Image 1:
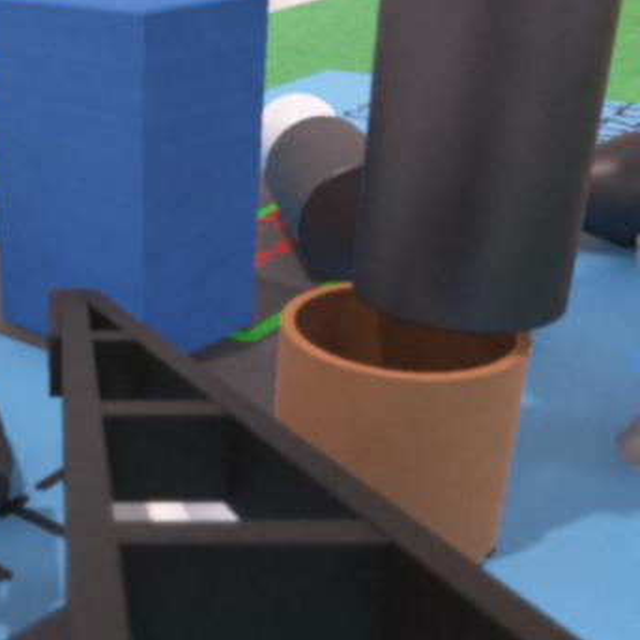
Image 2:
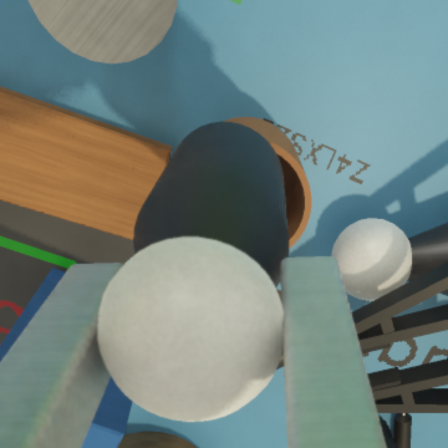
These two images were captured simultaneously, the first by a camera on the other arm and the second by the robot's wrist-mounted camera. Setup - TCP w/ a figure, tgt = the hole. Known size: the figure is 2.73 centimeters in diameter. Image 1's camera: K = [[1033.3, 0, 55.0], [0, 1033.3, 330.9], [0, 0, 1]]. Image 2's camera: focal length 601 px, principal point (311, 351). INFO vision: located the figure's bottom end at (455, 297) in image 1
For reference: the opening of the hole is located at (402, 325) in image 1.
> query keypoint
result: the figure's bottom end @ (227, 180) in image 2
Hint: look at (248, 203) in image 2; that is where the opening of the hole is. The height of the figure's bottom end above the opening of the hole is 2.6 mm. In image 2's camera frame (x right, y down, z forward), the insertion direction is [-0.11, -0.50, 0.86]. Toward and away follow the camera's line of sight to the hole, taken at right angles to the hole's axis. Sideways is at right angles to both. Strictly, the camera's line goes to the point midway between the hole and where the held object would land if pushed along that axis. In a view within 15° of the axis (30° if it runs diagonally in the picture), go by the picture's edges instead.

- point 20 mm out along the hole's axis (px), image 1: (419, 180)
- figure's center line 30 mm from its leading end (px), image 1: (486, 71)
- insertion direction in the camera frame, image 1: [0.03, 0.91, 0.42]
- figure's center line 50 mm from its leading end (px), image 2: (210, 258)
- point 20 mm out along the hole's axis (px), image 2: (250, 230)
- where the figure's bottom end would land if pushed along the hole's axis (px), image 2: (227, 177)
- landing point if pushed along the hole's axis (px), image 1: (453, 315)
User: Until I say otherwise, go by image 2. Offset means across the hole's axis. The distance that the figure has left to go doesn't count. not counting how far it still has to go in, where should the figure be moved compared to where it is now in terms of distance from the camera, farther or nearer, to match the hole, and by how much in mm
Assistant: farther, 6.4 mm
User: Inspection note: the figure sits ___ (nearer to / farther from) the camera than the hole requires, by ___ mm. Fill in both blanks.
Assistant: Nearer to, 6.4 mm
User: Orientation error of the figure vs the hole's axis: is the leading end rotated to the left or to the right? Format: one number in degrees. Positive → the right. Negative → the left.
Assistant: 3
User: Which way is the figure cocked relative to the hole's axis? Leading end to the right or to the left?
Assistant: right
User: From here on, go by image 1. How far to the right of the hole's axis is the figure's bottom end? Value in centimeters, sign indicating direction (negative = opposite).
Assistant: 0.63
